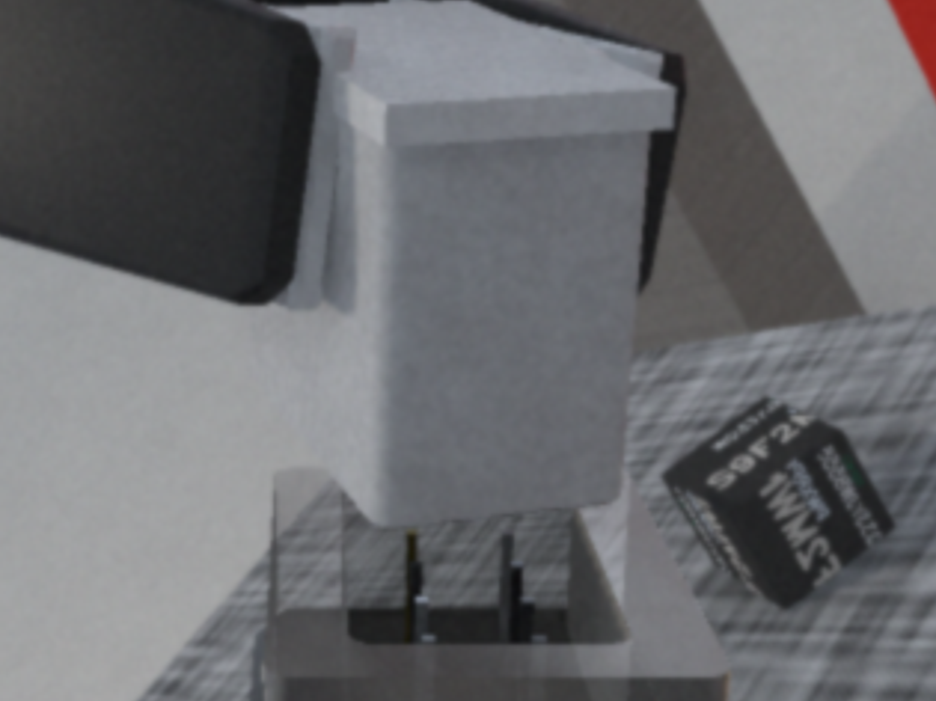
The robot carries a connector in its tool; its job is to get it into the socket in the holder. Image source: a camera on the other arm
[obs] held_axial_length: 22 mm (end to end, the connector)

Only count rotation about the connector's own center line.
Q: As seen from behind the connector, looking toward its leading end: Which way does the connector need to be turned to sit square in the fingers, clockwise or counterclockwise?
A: counterclockwise
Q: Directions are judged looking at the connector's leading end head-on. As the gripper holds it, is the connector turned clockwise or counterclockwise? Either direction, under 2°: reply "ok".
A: counterclockwise
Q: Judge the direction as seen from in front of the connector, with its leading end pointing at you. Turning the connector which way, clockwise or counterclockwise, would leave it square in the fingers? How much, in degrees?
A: clockwise, 15°
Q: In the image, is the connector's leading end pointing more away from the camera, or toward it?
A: away
